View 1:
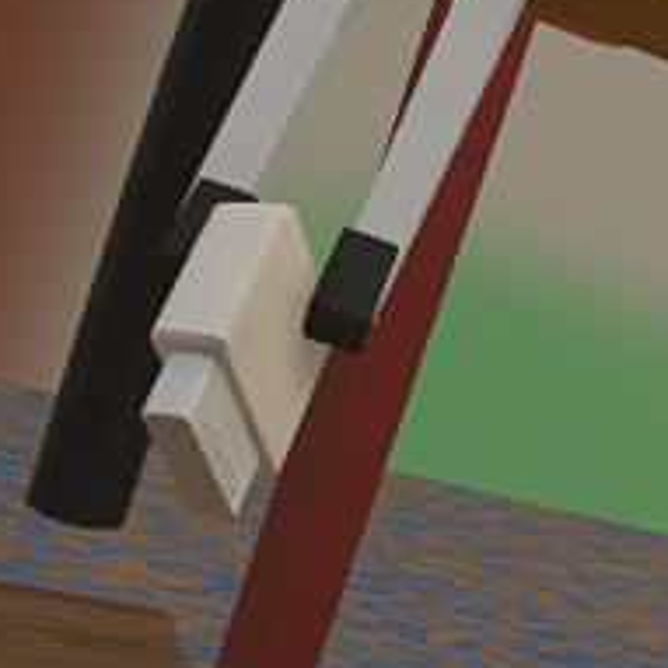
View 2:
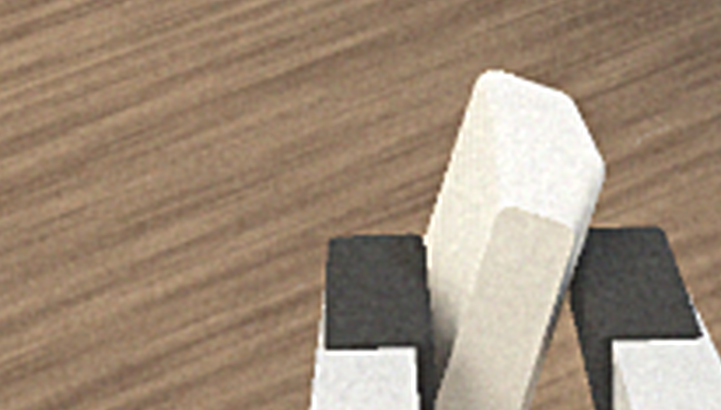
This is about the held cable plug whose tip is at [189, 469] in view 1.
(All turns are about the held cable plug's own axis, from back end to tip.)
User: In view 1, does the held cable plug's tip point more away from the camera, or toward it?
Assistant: toward
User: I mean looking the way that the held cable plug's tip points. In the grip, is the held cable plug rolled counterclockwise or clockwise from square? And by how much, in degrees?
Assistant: clockwise, 20.7°
